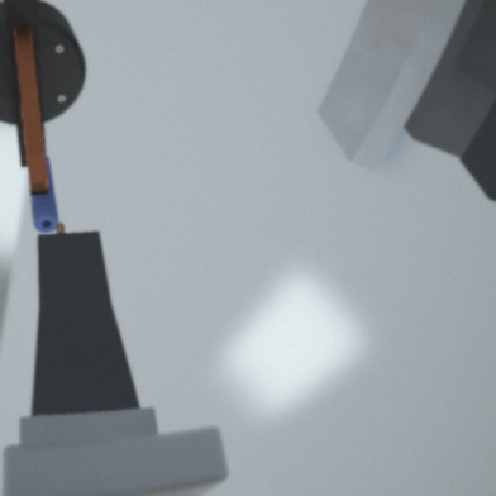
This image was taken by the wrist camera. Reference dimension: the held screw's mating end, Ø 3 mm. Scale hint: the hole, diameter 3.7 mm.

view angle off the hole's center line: 42.9°
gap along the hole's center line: 9 mm
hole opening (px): (46, 224)
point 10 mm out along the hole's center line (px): (48, 243)

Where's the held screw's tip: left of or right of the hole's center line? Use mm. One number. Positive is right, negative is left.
5

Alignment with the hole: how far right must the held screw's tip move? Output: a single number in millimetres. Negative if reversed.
-5

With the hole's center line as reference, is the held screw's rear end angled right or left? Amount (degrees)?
Unclear from this view: probably between 21.0° left and 7.0° right. I'd look again from closer, or from another side.

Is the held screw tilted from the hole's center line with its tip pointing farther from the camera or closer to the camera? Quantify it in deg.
Unclear from this view: probably between 21.0° closer and 16.0° farther. A closer look or another angle would help.
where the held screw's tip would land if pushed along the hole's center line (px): (57, 208)
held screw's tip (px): (59, 225)

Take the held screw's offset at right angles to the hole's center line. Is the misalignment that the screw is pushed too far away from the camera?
No
